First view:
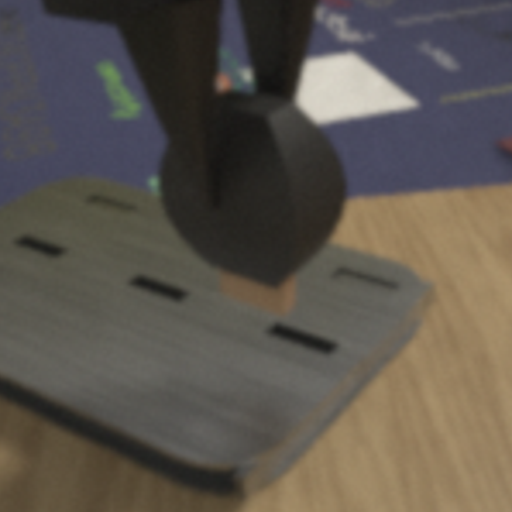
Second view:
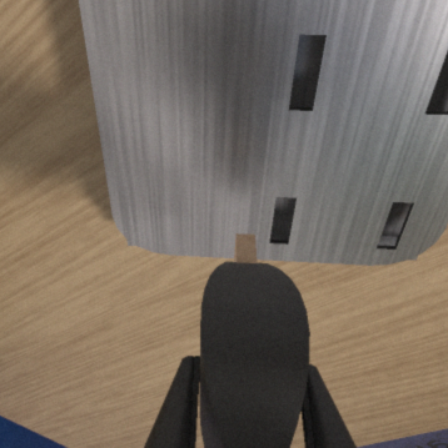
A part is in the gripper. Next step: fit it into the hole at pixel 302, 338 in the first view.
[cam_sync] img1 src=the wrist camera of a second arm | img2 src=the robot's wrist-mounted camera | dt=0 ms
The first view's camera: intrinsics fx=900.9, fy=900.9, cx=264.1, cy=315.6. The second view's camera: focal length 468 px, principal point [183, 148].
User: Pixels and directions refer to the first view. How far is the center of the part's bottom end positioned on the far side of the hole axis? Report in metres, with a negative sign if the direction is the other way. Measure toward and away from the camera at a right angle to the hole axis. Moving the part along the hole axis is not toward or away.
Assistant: -0.0084
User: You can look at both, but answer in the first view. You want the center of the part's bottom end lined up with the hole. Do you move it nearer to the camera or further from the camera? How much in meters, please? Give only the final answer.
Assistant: Further, 0.0084 m
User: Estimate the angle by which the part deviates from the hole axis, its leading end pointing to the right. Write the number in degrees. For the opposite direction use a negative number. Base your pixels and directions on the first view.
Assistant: -0.9
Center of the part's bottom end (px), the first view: [258, 301]
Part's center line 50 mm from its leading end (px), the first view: [247, 127]
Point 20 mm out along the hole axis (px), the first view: [299, 280]
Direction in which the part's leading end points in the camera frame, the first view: [0.04, 0.83, 0.56]
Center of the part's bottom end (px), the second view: [243, 256]
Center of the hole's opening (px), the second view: [282, 221]
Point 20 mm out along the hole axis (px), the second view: [288, 270]
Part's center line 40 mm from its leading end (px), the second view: [248, 394]
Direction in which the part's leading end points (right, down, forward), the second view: [0.07, -0.62, 0.78]
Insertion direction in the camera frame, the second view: [0.08, -0.61, 0.79]
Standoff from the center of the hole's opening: 0.0194 m
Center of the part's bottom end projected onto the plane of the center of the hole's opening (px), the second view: [241, 210]
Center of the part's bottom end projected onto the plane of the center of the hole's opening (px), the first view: [262, 358]
